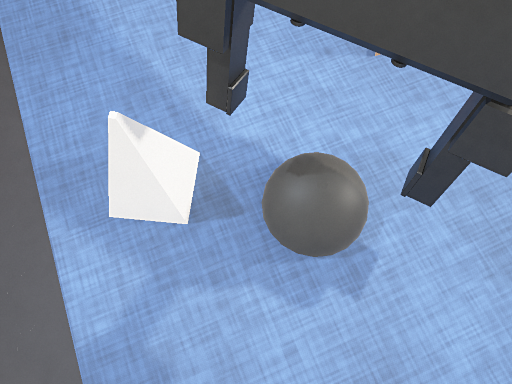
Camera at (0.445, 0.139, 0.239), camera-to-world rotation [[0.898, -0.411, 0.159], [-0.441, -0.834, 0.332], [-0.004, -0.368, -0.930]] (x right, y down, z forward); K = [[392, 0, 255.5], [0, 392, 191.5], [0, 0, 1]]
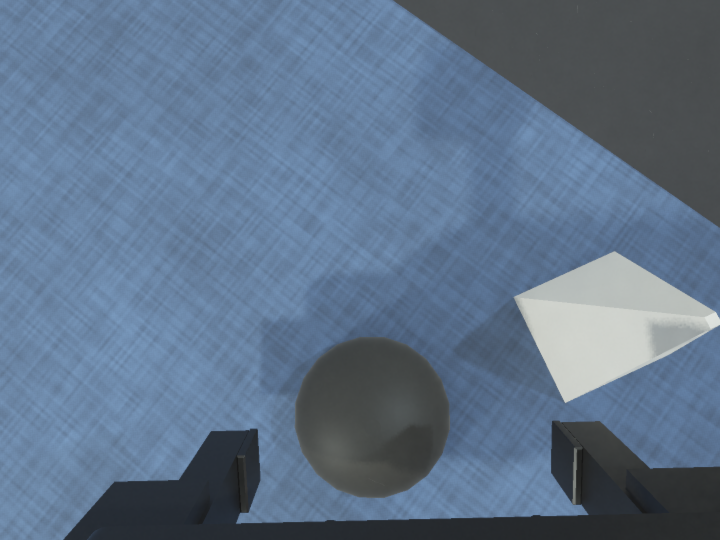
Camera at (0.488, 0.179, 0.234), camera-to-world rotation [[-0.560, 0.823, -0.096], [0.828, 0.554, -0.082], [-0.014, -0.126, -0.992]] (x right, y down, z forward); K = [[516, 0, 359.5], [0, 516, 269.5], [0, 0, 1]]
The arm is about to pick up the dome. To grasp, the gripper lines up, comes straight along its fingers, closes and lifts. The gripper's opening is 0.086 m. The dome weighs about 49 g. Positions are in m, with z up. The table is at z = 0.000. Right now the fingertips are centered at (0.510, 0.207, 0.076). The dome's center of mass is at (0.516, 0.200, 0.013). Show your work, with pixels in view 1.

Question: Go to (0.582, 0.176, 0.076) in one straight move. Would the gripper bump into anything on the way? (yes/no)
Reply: Path of the gripper's tip: (317, 143) to (482, 134)
Height above the table: 0.076 m to 0.076 m
Nothing is in the way.
Answer: no
